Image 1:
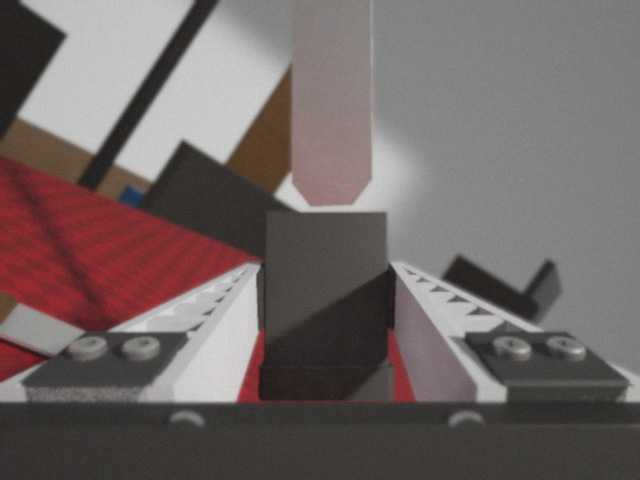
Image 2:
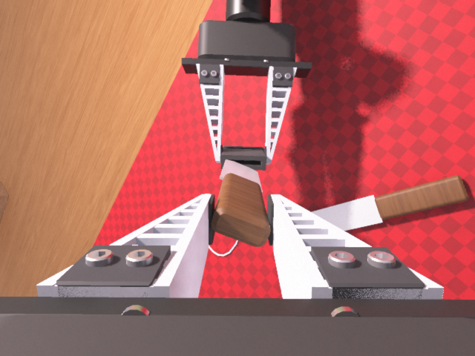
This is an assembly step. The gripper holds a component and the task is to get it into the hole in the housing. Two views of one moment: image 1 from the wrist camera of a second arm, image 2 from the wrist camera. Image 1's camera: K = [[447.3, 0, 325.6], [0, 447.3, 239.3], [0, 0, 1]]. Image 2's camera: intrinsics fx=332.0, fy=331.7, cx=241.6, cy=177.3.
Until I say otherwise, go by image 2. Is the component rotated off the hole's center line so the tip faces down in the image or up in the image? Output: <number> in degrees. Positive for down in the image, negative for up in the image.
0
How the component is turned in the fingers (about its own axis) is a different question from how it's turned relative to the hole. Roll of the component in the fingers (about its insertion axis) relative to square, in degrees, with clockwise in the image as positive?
21°
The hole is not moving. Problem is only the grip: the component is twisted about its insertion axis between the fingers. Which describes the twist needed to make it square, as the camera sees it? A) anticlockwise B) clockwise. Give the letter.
A
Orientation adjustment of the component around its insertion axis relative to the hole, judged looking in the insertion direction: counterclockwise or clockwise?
counterclockwise
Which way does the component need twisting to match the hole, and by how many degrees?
Counterclockwise, 20°
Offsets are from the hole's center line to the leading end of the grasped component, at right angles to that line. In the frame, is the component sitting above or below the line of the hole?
Below
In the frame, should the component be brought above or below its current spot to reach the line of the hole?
Above
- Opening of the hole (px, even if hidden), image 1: (326, 213)
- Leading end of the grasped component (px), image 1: (331, 206)
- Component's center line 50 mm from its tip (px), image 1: (331, 52)
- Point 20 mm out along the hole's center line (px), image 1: (326, 150)
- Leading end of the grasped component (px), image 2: (241, 164)
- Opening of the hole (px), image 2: (243, 162)
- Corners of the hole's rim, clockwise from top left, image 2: (225, 159), (261, 161), (261, 165), (225, 164)
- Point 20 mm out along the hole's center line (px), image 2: (243, 166)
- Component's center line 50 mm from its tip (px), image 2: (241, 177)
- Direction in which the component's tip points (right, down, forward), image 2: [0.00, -0.20, 0.98]
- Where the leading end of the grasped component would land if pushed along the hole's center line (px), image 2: (241, 164)
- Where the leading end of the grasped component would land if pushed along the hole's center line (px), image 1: (331, 214)
